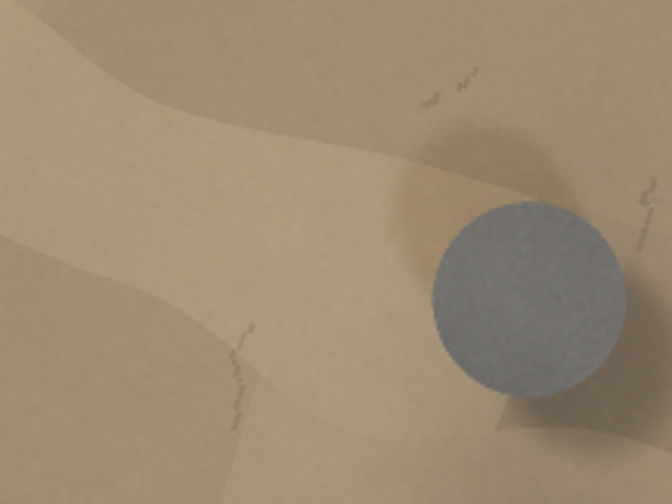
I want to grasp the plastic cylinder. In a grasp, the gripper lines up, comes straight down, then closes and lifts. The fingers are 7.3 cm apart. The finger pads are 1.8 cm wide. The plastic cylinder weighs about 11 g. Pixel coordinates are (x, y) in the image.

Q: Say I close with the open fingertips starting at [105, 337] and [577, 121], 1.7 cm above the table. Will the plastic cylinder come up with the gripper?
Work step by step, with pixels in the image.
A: Way in: clear.
The fingers overlap it by 0.3 cm from their tips.
They only catch its edge, so the first finger pushes it aside.
Answer: No.
